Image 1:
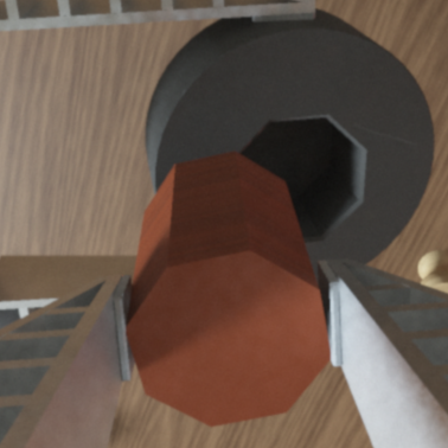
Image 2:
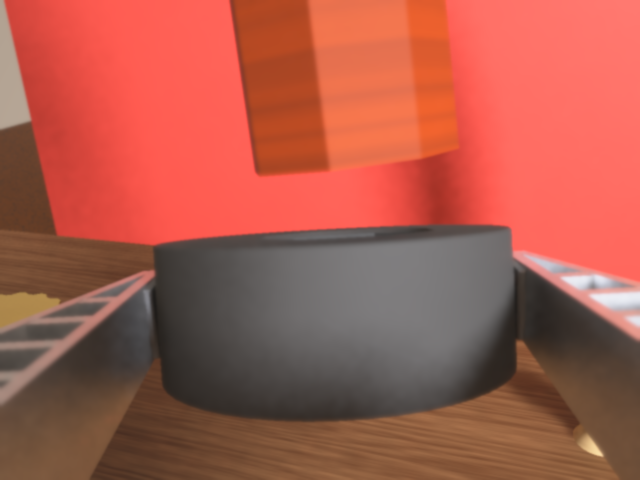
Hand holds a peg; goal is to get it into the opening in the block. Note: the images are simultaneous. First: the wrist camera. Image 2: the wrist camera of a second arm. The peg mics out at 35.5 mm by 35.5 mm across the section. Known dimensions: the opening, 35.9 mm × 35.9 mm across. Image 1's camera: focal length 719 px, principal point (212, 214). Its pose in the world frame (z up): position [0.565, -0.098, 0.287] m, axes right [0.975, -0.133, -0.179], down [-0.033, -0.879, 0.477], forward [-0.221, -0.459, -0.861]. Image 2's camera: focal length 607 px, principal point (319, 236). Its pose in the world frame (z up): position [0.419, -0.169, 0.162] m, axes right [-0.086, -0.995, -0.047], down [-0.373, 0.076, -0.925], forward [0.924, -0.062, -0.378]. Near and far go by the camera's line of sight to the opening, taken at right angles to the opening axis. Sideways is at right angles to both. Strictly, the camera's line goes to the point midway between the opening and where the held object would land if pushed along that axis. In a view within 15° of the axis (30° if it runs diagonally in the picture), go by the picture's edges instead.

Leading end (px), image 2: (352, 160)
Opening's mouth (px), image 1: (297, 183)
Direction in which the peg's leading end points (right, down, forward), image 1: [-0.02, -0.40, 0.92]
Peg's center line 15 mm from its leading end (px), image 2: (342, 77)
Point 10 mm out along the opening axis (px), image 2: (343, 189)

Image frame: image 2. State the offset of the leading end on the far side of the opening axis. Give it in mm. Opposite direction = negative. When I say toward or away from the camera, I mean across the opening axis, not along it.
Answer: -23.7

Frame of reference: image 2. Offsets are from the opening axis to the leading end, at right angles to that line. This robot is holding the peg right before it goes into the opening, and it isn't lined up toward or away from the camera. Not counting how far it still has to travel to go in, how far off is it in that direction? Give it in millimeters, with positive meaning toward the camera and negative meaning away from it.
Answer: +23.7 mm
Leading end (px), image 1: (220, 223)

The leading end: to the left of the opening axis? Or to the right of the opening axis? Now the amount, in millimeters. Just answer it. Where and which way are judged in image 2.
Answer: 2.1 mm right

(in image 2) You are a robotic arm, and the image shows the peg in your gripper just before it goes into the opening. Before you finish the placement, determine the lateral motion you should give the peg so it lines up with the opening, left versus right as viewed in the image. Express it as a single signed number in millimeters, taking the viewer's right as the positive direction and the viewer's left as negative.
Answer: -2.1 mm
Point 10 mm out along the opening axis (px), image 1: (307, 199)
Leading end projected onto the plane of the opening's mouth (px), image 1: (211, 197)
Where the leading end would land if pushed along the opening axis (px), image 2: (356, 238)
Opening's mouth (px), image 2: (345, 233)
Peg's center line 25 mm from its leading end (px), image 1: (224, 269)

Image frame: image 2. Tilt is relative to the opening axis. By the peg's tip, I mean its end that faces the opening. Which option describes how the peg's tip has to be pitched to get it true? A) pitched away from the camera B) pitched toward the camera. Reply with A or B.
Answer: B

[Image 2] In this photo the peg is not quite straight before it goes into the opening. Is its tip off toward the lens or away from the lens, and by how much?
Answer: Away from the lens, 8°

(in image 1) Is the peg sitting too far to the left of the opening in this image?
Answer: Yes

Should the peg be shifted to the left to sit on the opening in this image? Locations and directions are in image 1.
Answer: No
